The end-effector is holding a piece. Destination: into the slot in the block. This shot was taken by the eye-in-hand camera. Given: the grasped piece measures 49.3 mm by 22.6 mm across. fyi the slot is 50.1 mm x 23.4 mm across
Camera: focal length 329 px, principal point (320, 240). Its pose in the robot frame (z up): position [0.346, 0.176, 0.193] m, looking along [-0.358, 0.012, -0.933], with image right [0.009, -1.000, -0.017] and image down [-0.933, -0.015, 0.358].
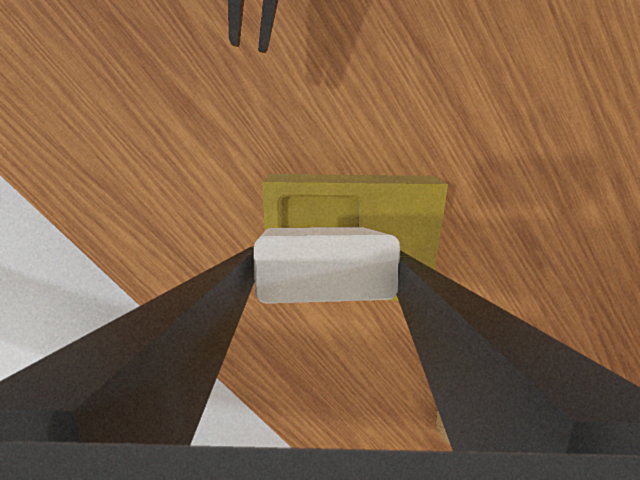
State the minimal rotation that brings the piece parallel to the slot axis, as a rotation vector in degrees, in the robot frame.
[-7, -15, 0]
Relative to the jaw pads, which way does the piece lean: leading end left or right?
left
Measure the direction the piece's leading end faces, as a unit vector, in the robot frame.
[-0.26, 0.11, -0.96]
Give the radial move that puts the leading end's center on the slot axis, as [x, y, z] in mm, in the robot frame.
[0.0, -0.4, 0.0]
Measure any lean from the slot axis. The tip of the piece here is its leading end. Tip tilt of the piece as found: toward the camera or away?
As found, the tip is tilted 16° away from the camera.
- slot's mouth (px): (319, 215)
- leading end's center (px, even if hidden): (317, 251)
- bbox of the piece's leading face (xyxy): [264, 228, 367, 275]
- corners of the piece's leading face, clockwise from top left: (264, 229), (367, 228), (367, 273), (265, 275)
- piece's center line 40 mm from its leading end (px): (327, 267)
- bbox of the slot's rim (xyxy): [279, 197, 360, 234]
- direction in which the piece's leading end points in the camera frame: [-0.10, -0.10, 0.99]
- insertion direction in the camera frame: [0.02, -0.36, 0.93]
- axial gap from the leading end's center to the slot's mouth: 57.8 mm
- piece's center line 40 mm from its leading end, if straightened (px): (314, 296)
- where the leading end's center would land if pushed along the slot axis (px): (319, 215)
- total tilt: 17°
